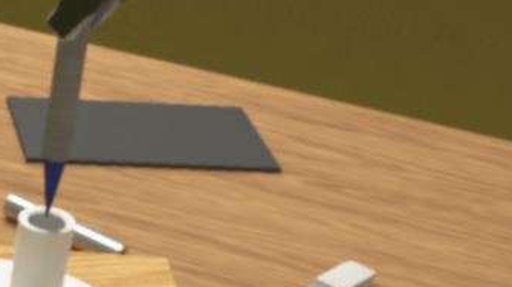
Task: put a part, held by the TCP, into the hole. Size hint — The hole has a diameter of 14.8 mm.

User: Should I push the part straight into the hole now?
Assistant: Yes. It's lined up and straight, so slide it straight in.
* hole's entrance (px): (47, 219)
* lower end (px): (46, 216)
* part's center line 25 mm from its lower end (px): (55, 155)
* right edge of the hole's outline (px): (66, 222)
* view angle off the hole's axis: 63°
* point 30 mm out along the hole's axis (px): (58, 147)
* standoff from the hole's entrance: 1.1 mm
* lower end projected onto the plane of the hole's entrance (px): (46, 218)
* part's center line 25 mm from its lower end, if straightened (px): (56, 155)
